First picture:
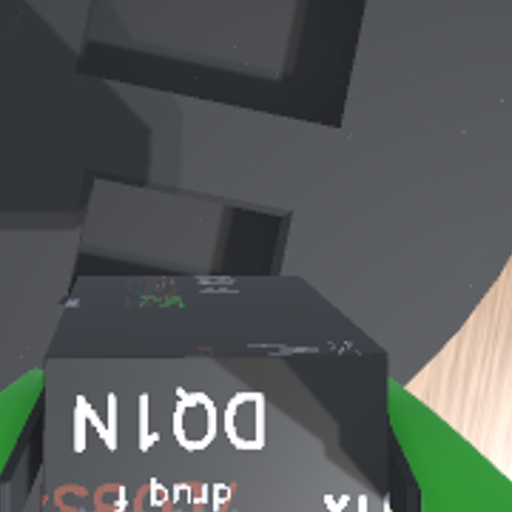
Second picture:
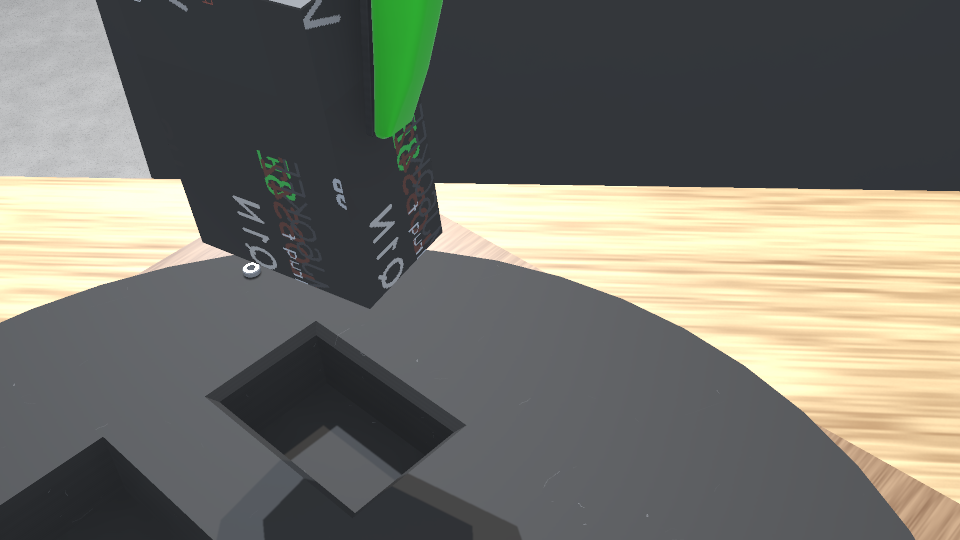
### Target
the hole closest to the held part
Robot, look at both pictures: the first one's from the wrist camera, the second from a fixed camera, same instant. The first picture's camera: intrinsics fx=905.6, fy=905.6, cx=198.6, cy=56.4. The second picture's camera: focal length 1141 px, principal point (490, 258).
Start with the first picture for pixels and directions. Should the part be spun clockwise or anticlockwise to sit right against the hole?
clockwise
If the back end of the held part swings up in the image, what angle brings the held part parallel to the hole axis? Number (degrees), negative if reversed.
-3
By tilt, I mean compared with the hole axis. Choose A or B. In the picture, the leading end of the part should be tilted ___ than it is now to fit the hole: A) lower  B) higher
B
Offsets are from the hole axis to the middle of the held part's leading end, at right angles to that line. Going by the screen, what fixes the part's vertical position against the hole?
Bring it higher
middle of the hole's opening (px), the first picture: (175, 256)
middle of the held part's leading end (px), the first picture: (189, 340)
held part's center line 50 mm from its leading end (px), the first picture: (210, 425)
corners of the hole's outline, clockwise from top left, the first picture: (92, 178), (283, 217), (259, 334), (66, 296)
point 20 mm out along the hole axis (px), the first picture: (178, 273)
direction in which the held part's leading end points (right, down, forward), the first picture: [-0.07, 0.08, 0.99]
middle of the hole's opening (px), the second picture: (332, 410)
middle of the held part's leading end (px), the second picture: (321, 238)
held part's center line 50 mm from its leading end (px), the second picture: (263, 13)
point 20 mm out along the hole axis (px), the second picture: (317, 343)
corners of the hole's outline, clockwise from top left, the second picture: (217, 395), (314, 328), (453, 426), (353, 506)
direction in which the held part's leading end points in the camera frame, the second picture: [0.09, 0.74, 0.66]
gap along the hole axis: 41.4 mm
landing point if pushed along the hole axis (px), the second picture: (351, 384)
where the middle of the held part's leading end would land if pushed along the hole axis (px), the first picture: (180, 291)
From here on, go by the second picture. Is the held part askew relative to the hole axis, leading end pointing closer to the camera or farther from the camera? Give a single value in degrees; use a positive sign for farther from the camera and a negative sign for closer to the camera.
1
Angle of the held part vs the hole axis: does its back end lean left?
yes
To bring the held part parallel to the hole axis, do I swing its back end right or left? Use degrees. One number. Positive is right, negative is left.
2
